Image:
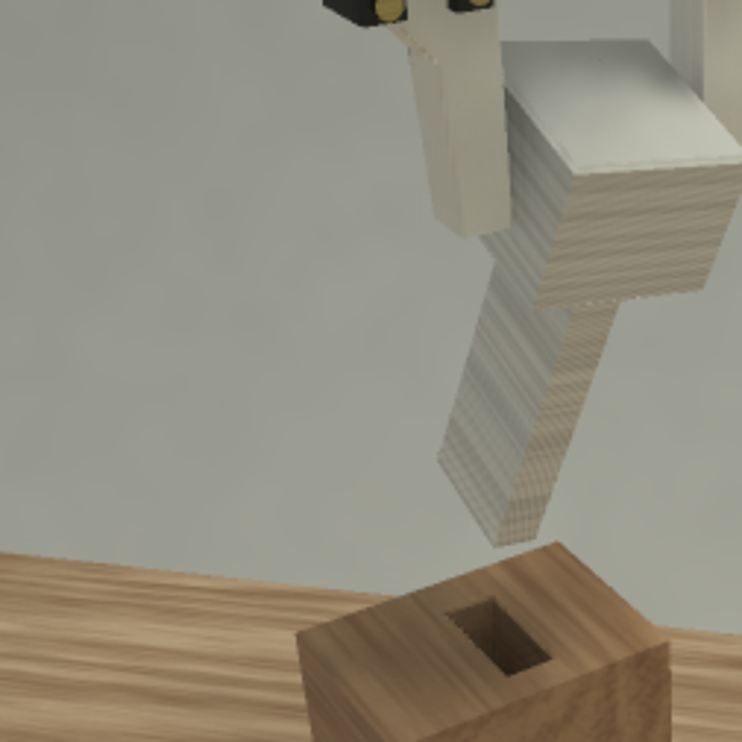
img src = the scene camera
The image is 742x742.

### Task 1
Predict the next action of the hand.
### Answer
Swing the held piece's top 16° to the left and 13° away from the viewer, pivoting on its tip. Move the held piece 1 mm to the right and 9 mm toward the viewer. Then push it straight in.
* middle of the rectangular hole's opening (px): [499, 634]
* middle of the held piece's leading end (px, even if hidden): [485, 502]
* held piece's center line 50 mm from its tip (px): [546, 312]
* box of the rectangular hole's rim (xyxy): [446, 596, 553, 675]
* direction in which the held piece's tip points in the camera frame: [-0.32, 0.66, 0.68]
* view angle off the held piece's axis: 48°
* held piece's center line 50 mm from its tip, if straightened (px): [465, 275]
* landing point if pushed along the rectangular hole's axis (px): [494, 609]
